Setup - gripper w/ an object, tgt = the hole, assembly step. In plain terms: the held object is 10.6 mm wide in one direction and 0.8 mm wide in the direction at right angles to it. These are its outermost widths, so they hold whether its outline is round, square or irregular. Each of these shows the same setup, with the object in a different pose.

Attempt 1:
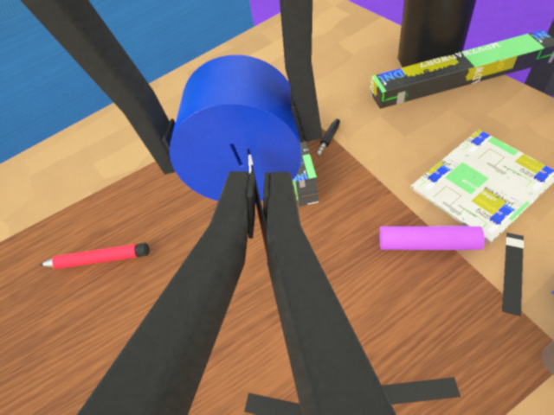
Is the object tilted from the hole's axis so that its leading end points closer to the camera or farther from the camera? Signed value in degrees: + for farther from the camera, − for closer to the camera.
7.8

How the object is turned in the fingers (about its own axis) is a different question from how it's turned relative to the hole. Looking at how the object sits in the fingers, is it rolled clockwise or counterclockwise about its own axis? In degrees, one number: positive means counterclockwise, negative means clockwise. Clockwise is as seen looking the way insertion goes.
0.9

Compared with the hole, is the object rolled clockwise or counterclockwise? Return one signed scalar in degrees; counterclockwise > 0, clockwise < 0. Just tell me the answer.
-16.0
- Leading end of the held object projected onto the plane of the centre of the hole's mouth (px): [249, 154]
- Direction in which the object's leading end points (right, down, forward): [-0.18, -0.65, 0.74]
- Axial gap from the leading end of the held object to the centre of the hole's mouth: 0.0040 m

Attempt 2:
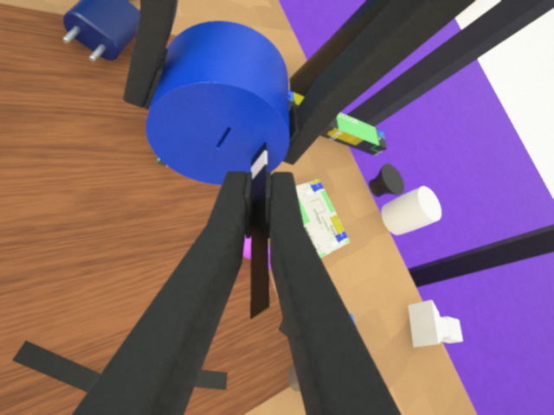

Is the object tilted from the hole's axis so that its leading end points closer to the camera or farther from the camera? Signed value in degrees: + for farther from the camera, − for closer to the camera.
-0.8

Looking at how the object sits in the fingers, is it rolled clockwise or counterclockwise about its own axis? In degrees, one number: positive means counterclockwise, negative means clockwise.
-28.9

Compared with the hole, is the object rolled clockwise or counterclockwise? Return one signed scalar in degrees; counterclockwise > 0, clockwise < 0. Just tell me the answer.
-0.3
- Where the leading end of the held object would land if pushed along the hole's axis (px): [258, 151]
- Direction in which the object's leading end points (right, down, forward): [-0.03, -0.83, 0.56]
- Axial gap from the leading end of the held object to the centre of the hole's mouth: 0.0002 m

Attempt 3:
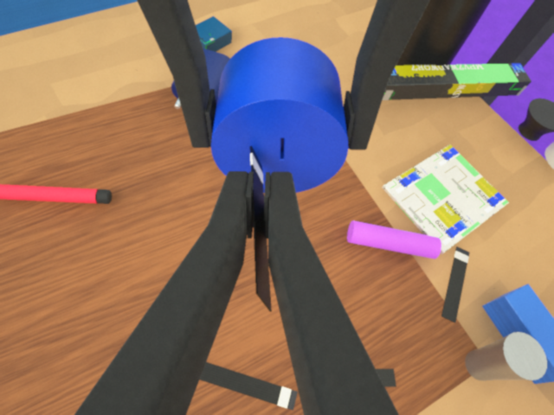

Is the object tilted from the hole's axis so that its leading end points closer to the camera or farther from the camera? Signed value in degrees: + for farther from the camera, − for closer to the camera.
7.9

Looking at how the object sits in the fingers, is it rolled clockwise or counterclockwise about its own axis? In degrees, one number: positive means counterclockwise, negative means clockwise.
19.5

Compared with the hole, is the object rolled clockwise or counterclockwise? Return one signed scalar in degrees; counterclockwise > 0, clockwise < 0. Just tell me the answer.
19.2
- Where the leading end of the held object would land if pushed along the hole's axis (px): [256, 155]
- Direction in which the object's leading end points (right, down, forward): [-0.07, -0.73, 0.68]
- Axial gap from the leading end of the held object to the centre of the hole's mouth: 0.0007 m

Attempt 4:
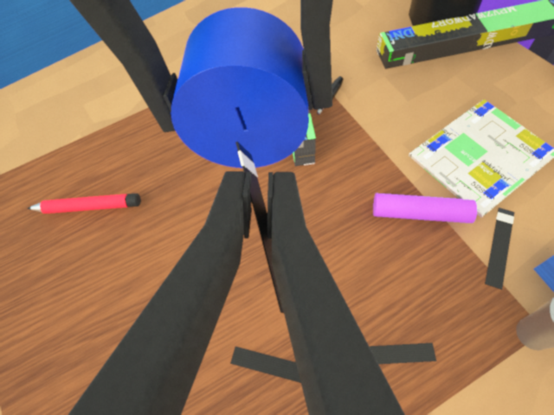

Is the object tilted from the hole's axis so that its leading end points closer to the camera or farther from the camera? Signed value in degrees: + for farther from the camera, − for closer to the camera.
-5.9

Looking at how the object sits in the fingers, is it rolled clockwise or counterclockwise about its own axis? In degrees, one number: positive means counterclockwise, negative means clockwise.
24.8

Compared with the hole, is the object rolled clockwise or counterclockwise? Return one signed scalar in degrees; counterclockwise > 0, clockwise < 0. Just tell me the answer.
13.5
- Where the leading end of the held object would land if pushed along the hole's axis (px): [245, 129]
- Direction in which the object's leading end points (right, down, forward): [-0.25, -0.86, 0.44]
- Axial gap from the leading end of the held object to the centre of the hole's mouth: 0.0098 m
